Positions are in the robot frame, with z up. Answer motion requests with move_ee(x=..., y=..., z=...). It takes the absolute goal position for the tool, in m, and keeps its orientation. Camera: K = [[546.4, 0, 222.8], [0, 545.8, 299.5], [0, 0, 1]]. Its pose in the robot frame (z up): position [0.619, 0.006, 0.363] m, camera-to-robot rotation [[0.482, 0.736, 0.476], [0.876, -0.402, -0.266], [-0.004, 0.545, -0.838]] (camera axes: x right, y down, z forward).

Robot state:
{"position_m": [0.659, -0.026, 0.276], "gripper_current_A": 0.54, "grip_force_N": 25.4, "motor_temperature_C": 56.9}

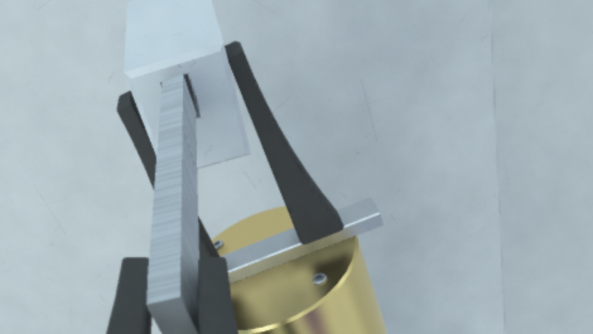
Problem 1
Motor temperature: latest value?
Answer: 56.9 C
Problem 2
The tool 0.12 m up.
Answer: move_ee(x=0.659, y=-0.026, z=0.396)
